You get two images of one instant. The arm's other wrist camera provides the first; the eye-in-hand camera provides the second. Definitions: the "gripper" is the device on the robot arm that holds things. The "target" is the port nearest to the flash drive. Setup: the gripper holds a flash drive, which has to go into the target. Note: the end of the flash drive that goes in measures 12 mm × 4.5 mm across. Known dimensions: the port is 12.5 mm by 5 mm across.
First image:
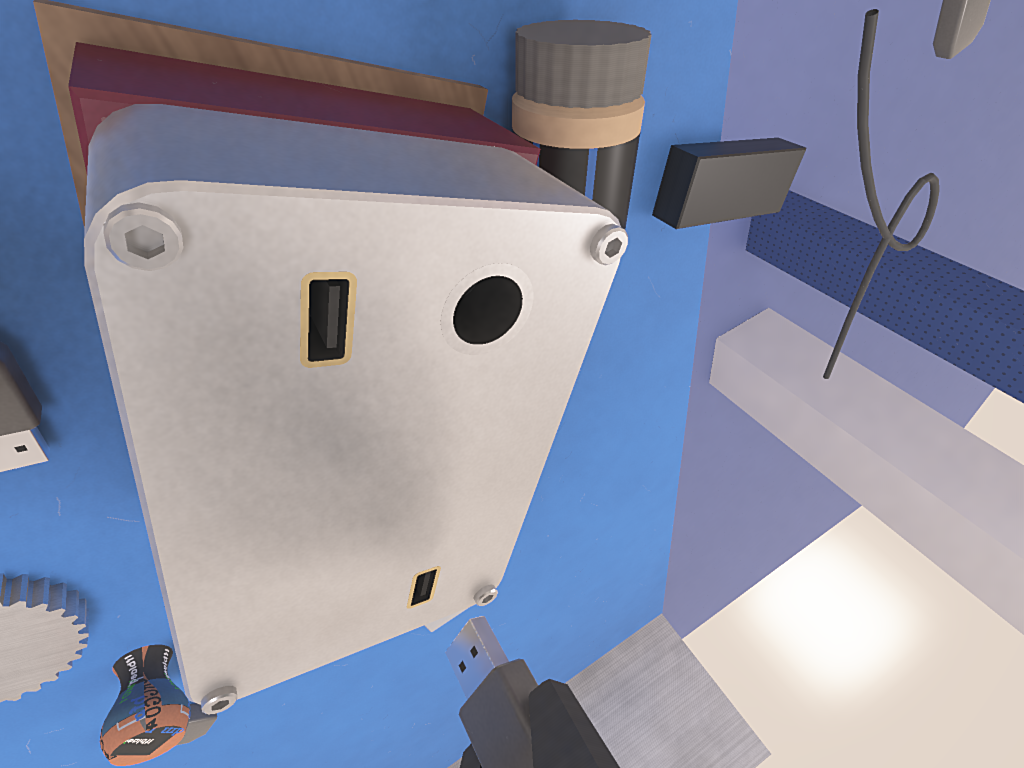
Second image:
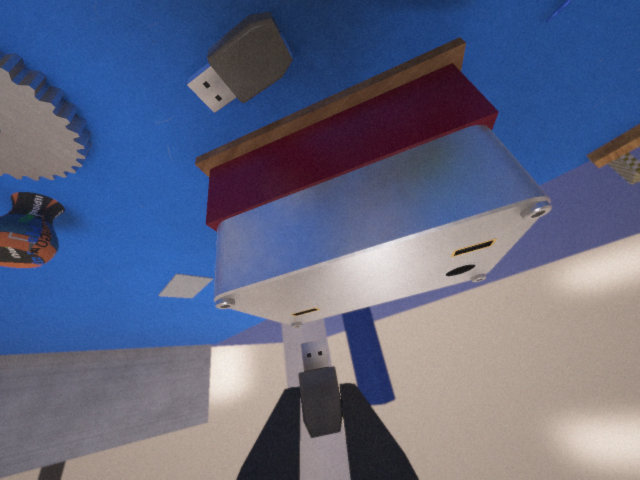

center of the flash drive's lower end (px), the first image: [464, 633]
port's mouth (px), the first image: [423, 587]
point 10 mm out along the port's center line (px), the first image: [440, 624]
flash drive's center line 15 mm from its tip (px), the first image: [496, 698]
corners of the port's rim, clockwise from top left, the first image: [417, 575], [437, 568], [429, 599], [410, 606]
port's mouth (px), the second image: [305, 312]
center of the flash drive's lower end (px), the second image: [312, 341]
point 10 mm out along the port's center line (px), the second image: [308, 332]
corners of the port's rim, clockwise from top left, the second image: [291, 314], [315, 308], [318, 309], [296, 315]
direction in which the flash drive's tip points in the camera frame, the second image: [-0.16, -0.86, 0.48]
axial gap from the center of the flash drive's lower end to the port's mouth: 14.1 mm
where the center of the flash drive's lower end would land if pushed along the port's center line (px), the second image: [308, 313]
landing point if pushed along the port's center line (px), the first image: [438, 581]

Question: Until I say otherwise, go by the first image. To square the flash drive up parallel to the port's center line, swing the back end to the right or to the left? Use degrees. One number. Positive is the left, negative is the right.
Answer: 0

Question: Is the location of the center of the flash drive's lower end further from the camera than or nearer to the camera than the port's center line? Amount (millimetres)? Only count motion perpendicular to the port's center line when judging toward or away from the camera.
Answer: 1.2 mm further

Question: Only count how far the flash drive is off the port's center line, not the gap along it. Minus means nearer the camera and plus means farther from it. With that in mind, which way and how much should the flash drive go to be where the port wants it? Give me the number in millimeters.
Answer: -1.2 mm

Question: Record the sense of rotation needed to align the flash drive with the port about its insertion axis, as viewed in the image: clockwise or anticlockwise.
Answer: anticlockwise

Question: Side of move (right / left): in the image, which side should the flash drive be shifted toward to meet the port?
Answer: Left

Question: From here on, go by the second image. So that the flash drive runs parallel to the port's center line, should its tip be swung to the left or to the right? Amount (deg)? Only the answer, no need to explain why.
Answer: 1 degree left
